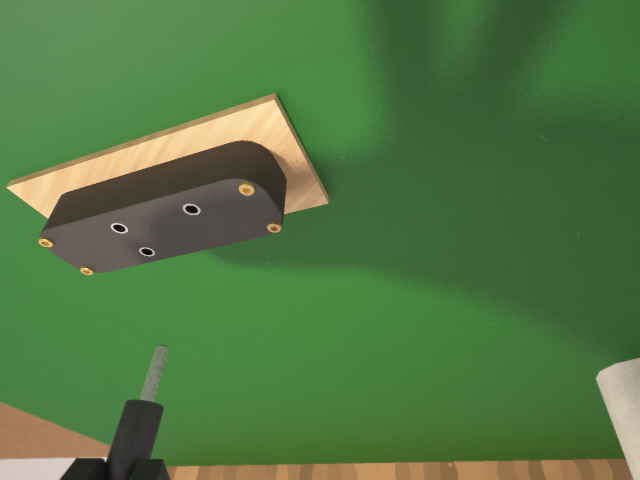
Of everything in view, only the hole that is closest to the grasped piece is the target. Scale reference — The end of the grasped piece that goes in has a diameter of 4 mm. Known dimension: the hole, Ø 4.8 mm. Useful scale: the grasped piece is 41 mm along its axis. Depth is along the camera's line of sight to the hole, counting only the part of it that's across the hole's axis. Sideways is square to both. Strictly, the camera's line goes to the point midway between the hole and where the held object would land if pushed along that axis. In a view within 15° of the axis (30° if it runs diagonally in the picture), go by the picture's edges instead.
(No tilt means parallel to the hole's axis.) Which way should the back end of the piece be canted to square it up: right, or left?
It should be canted right.

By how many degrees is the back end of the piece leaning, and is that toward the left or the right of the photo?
2.4°, toward the left.

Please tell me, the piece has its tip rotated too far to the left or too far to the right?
Too far to the right.

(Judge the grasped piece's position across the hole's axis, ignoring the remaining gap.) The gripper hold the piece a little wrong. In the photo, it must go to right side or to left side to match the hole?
Left side

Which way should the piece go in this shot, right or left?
It should go left.

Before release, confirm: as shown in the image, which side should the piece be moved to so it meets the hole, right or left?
Left

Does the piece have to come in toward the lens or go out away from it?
in

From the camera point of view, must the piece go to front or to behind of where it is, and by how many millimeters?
To front, 5.3 mm

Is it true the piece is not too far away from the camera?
No
